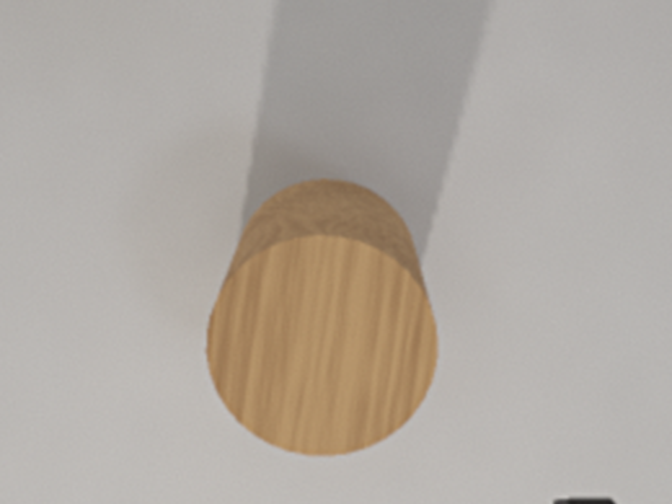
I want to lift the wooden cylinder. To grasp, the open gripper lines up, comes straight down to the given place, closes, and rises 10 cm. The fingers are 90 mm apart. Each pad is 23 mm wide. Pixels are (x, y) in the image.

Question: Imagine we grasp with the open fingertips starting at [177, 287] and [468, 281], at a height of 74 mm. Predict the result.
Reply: It's held firmly, and lifts cleanly.
